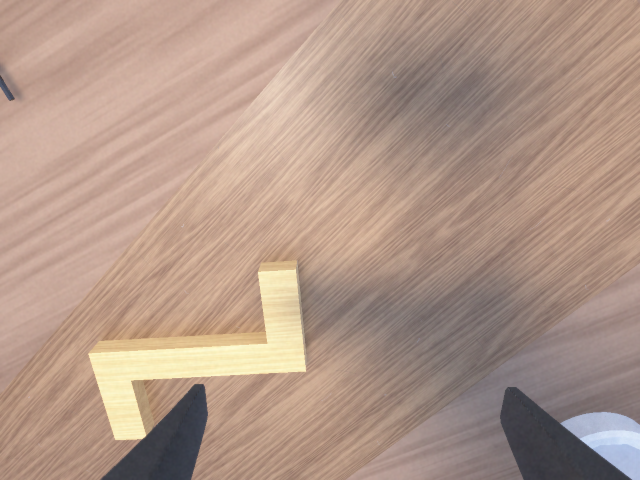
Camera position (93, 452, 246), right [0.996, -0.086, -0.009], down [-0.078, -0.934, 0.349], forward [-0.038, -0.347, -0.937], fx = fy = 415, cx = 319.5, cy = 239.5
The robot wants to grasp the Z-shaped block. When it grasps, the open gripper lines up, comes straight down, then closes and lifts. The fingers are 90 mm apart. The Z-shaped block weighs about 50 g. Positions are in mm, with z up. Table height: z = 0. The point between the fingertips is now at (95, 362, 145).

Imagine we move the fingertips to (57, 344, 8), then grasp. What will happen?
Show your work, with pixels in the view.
Open fingertips: (209, 272) and (351, 273)
Their height above the table: 8 mm
Way in: clear.
The fingers overlap it by 7 mm from their tips.
Width at the pads: 23 mm
Once gripped, the pads press on it head-on.
Weight: about 50 g
Center of mass: (200, 355), 86 mm horizontally from the middle of where it's gripped
The pads can hold that.
Answer: It's held firmly, and lifts cleanly.
